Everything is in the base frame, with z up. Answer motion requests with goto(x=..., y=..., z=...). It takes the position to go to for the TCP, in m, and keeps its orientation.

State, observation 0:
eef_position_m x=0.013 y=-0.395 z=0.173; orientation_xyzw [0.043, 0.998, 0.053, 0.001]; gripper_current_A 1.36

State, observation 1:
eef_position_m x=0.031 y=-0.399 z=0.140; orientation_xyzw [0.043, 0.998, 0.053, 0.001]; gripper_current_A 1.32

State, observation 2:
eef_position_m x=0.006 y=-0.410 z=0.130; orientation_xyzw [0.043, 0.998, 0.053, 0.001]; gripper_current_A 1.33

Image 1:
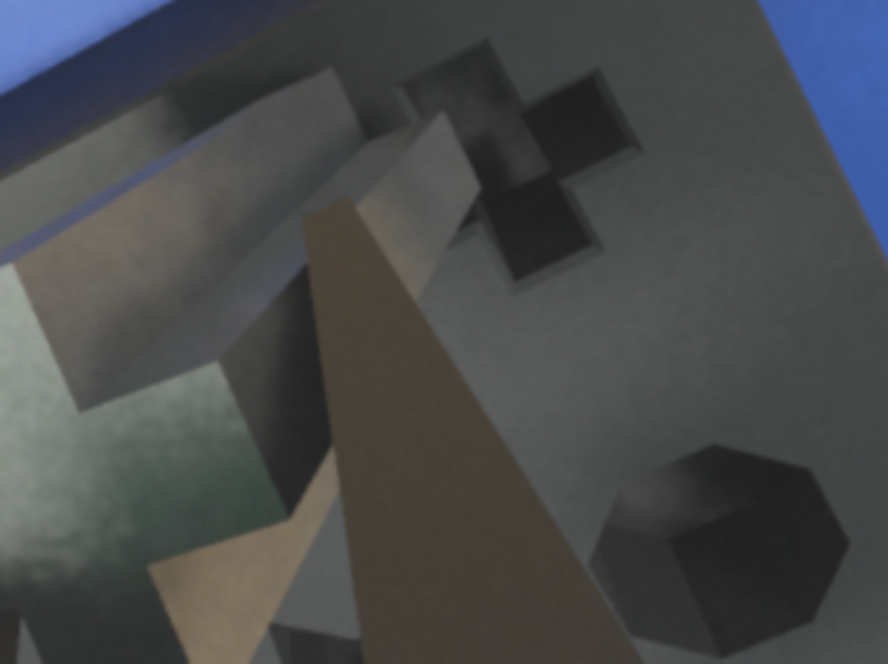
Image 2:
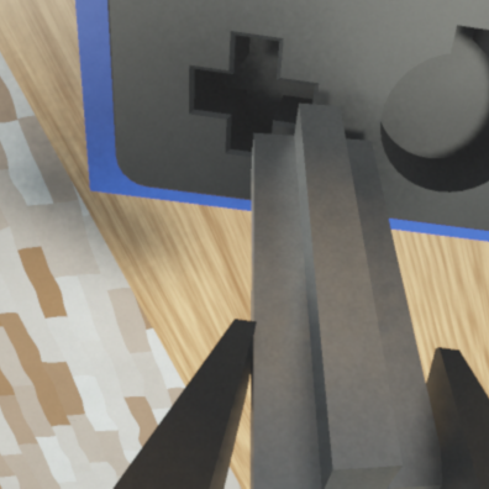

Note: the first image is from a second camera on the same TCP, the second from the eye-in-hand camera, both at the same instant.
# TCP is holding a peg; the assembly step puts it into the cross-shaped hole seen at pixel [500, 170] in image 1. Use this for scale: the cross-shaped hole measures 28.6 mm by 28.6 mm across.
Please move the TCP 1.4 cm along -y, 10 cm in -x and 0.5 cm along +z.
goto(x=-0.094, y=-0.424, z=0.135)

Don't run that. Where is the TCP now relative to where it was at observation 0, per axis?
x=-0.007 y=-0.015 z=-0.043
